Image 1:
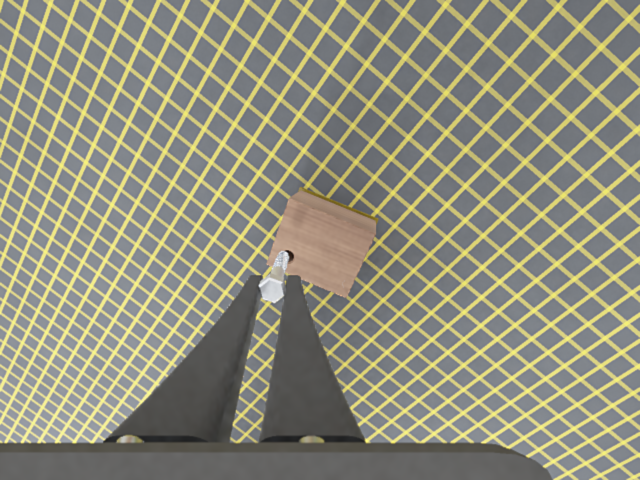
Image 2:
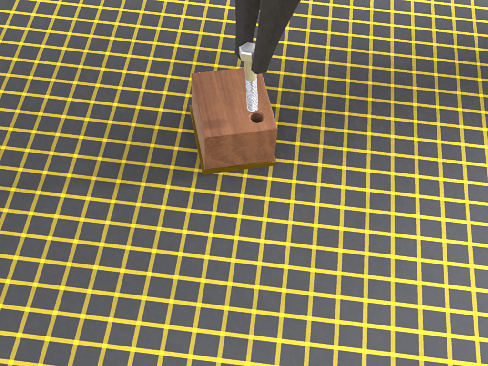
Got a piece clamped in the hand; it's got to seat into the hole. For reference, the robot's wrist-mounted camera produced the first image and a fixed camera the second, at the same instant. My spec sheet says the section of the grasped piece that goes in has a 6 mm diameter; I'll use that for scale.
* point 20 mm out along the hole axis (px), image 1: x=276, y=271
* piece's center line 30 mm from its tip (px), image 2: x=250, y=62
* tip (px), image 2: x=252, y=108
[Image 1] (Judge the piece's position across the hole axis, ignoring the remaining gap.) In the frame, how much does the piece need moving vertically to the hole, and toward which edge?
3 mm, toward the bottom edge
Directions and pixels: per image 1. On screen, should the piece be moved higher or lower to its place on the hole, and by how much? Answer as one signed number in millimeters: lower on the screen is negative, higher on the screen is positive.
-3 mm
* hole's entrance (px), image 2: x=256, y=117
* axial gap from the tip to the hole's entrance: 9 mm
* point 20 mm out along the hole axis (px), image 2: x=259, y=91
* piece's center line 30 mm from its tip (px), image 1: x=275, y=281
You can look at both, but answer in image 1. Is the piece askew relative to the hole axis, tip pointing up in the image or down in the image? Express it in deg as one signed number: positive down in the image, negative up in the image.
1
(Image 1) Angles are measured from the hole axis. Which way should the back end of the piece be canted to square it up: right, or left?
It should be canted left.
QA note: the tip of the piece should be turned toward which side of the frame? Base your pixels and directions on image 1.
Right
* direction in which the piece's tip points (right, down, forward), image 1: [0.00, -0.29, 0.96]
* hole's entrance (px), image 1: x=287, y=256
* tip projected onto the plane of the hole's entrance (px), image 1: x=287, y=251
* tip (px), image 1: x=283, y=256
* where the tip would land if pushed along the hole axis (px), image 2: x=251, y=118
